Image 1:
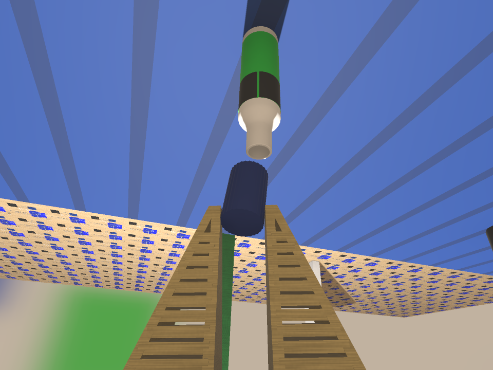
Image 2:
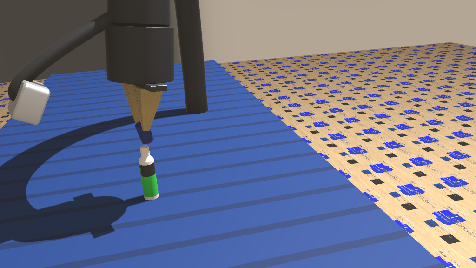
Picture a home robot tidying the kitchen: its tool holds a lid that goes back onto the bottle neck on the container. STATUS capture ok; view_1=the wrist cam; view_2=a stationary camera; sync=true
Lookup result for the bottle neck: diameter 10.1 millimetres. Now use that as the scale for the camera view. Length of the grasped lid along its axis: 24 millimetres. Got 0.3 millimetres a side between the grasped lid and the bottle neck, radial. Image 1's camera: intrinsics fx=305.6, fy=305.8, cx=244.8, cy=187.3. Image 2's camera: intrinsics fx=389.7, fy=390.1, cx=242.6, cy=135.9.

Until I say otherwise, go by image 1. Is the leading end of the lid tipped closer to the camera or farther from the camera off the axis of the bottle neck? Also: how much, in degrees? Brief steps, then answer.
Leading end at x=249, y=175
20 mm back along its center line: x=242, y=215
If it were straight, that would be at x=247, y=223
The difference has a component of 6.3 px closer to the camera
At about 1.22 px/mm, that's 6.3 / 1.22 = 5.2 mm
Its rear end leans asin(5.2 / 20) = 15° that way, so its leading end points farther from the camera
=> Farther, 15°
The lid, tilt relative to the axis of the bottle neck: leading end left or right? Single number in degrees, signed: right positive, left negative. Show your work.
Leading end at x=249, y=175
20 mm back along its center line: x=242, y=215
If it were straight, that would be at x=247, y=223
The difference has a component of 4.8 px left
At about 2.91 px/mm, that's 4.8 / 2.91 = 1.6 mm
Its rear end leans asin(1.6 / 20) = 5° that way, so its leading end points right
=> 5
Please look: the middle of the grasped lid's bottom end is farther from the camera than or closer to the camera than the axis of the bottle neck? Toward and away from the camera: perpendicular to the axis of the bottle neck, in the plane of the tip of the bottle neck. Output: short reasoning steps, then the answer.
Image 1: leading end at x=249, y=175, bottle neck at x=259, y=152
Image 2: leading end at x=148, y=140, bottle neck at x=144, y=146
Let g be the gap along the axis, d the offset away from image 1's camera, and s the offset to the right in image 1
s ≈ -3.5 mm
In image 1 it looks 8.8 mm out along the axis: 0.8 g + 0.6 d + 0.01 s = 8.8
In image 2 it looks 5.2 mm across the axis (right is positive): 0.95 d - 0.32 s = 5.2
Solving: g = 7.8 mm, d = 4.3 mm
=> Farther
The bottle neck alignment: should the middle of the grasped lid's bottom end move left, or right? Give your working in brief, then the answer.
Leading end at x=249, y=175, bottle neck at x=259, y=152
Gap along the axis ≈ 7.9 mm
Pushed straight on, it lands at x=249, y=158
Its miss has a component of 9.1 px left
Scale that way ≈ 2.57 px/mm
Offset = 9.1 / 2.57 = 3.5 mm
=> Right
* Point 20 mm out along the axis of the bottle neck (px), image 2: x=142, y=131
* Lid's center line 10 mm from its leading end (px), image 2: x=145, y=133
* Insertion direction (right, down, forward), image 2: [0.04, 0.93, 0.37]
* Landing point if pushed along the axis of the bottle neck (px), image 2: x=148, y=146
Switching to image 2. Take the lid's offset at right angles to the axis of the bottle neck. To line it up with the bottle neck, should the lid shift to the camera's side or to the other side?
the other side
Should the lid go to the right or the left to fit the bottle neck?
It should go to the left.
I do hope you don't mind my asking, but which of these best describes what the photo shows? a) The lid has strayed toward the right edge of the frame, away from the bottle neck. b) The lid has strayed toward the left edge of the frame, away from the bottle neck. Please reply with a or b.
a
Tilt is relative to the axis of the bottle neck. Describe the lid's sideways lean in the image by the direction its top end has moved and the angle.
Left, 12°
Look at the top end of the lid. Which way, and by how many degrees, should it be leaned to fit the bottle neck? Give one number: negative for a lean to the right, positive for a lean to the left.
-12°
